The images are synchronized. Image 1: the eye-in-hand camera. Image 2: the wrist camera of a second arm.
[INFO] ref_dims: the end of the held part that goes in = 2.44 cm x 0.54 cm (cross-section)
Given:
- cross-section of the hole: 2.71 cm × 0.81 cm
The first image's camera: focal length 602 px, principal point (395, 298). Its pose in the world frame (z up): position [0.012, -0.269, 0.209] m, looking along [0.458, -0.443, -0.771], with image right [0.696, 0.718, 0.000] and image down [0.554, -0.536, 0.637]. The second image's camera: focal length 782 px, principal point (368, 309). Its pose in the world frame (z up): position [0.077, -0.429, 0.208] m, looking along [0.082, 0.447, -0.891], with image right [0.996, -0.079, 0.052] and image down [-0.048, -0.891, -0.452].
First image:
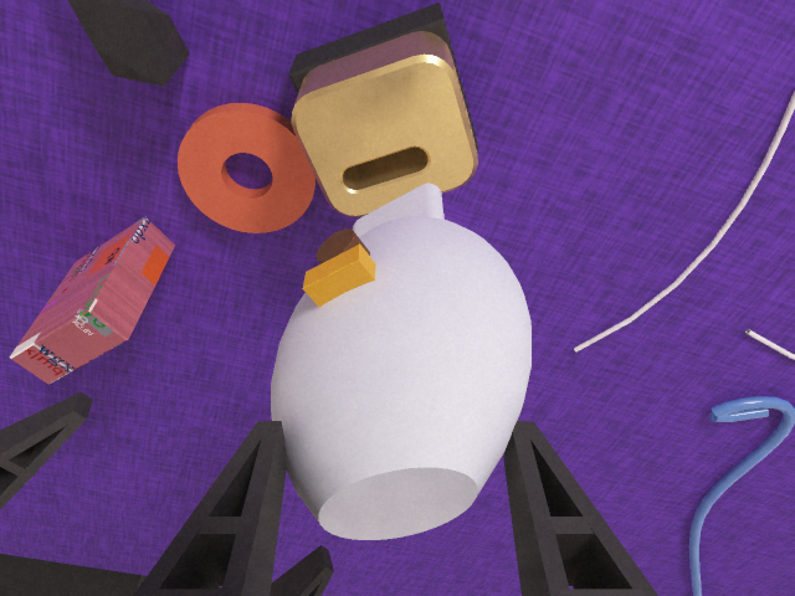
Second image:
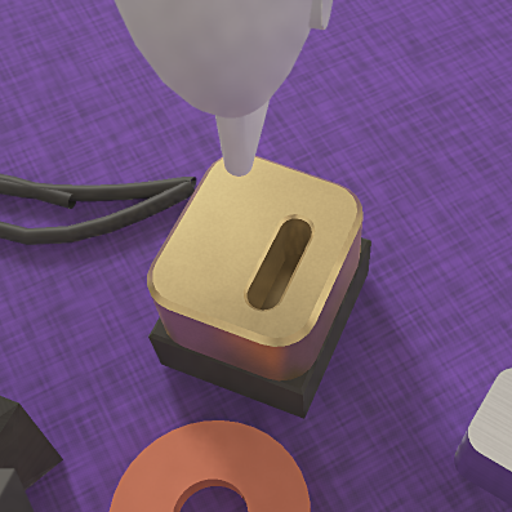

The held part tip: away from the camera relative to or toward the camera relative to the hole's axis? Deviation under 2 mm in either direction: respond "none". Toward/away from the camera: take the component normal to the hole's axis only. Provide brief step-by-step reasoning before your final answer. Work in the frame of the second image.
The second image: tip at (248, 130), hole at (280, 261)
The first image: tip at (395, 209), hole at (384, 170)
Let g be the gap along the axis, d the offset away from the second image's camera, and s the offset to the right in the second image
s ≈ -3.6 mm
In the second image it looks 27.0 mm out along the axis: 0.51 g + 0.86 d + 0.02 s = 27.0
In the first image it looks 9.3 mm out along the axis: 0.46 g - 0.68 d + 0.56 s = 9.3
Solving: g = 37.9 mm, d = 9.0 mm
Answer: away

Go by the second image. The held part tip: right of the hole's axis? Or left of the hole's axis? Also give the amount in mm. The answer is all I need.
left, 3.6 mm

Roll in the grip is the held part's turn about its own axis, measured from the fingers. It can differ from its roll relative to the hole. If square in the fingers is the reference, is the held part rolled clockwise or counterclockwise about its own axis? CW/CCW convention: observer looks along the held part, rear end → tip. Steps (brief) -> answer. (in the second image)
Across its tip, its midline runs from (236, 129) to (261, 132)
Square in the fingers, that would run from (239, 124) to (258, 137)
So it's rolled about 31° counterclockwise
Answer: counterclockwise

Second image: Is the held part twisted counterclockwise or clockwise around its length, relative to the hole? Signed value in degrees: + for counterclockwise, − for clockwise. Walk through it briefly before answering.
Across its tip, its midline runs from (236, 129) to (261, 132)
Matched to the hole, that would run from (237, 126) to (260, 134)
So it's rolled about 13° counterclockwise
Answer: 13

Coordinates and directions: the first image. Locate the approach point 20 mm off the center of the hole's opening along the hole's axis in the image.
(383, 204)

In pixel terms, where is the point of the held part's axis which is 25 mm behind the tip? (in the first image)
(395, 271)

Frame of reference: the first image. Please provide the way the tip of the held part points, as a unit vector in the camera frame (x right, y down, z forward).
[0.00, -0.64, 0.77]

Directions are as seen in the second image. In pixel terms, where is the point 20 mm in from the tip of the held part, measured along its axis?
(239, 58)

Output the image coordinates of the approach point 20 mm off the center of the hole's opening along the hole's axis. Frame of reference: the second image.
(275, 215)

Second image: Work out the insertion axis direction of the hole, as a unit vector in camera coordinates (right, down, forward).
[-0.05, 0.45, 0.89]

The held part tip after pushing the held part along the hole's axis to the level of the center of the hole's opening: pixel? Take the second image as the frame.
(261, 231)

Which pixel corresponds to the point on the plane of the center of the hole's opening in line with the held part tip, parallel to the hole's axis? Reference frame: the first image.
(395, 142)
